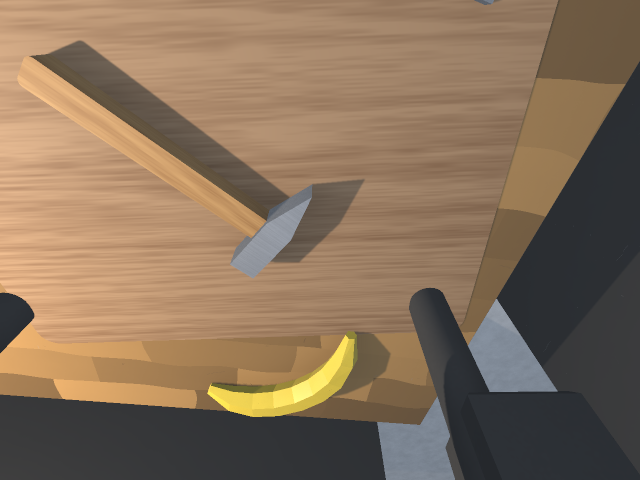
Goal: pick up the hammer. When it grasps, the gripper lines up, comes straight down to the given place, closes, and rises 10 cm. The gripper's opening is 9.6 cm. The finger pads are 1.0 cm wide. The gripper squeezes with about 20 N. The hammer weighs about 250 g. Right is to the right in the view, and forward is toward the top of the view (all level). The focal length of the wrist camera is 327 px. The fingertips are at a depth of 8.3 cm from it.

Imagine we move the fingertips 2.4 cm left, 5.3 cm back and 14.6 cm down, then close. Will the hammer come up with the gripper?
Yes
